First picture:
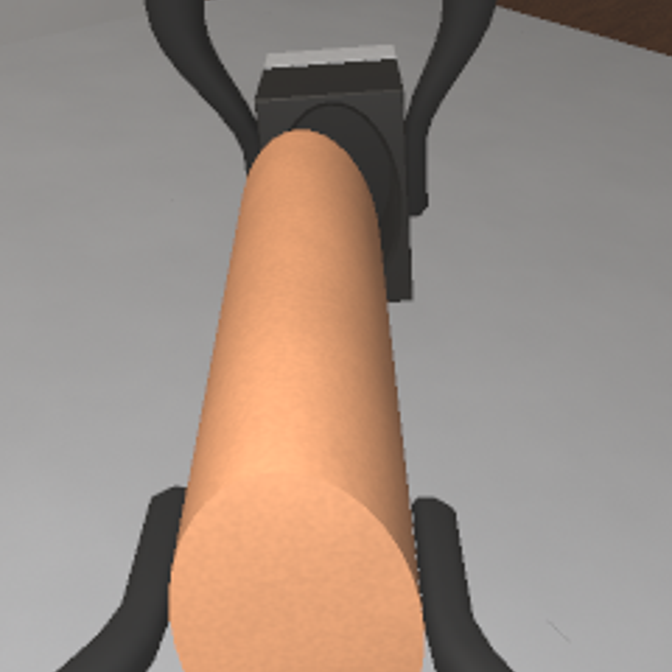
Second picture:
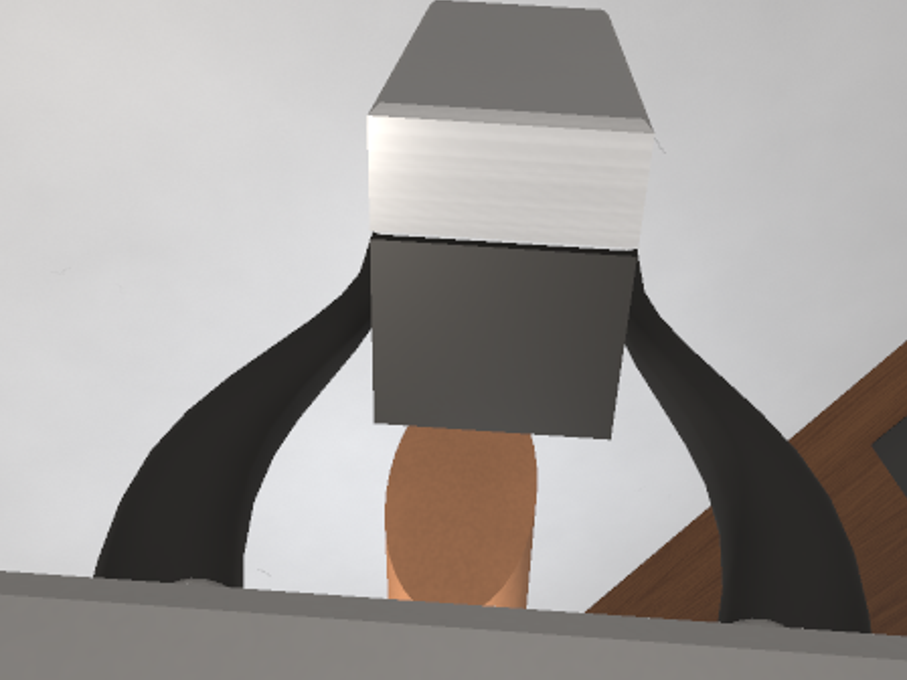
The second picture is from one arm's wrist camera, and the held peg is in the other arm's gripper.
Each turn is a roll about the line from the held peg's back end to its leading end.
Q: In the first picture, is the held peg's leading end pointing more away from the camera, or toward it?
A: away

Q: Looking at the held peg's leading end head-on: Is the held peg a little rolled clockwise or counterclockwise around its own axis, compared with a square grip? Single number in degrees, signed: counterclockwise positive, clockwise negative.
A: -9
